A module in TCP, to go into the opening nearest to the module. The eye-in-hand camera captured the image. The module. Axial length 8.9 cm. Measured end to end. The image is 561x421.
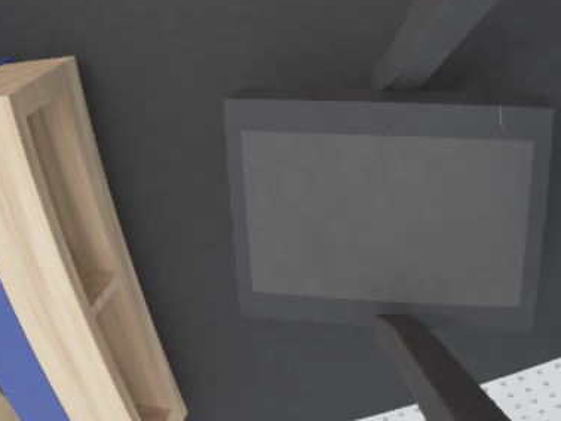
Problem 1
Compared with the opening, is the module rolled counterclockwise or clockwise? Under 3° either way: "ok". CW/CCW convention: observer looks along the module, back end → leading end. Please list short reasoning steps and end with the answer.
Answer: Across its leading end, its midline runs from (233, 94) to (248, 299)
Matched to the opening, that would run from (227, 99) to (253, 290)
So it's rolled about 9° clockwise
Final answer: clockwise
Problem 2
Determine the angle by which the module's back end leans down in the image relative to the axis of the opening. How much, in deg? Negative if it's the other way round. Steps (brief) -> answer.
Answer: Leading end at (240, 203)
50 mm back along its center line: (405, 211)
If it were straight, that would be at (405, 202)
The difference has a component of 9.1 px down in the image
At about 3.47 px/mm, that's 9.1 / 3.47 = 2.6 mm
Its back end leans asin(2.6 / 50) = 3° that way, so its leading end points up in the image
Final answer: 3
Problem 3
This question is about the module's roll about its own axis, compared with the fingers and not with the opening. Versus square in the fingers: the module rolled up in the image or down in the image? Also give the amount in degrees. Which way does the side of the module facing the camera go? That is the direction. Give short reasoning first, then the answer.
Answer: Across its leading end, its midline runs from (233, 94) to (248, 299)
Square in the fingers, that would run from (246, 93) to (237, 312)
So it's rolled about 20° down in the image
Final answer: 20° down
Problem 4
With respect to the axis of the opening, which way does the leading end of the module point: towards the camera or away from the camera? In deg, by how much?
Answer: 2° towards
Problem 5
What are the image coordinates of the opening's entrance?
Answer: (75, 203)
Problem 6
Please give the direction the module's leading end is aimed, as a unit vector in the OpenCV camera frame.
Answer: [-1.00, -0.04, 0.09]
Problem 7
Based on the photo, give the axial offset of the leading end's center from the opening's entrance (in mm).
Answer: 62.0
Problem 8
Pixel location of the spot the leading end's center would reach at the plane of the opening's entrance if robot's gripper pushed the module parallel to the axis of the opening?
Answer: (75, 201)
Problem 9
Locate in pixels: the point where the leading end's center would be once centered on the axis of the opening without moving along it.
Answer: (240, 205)
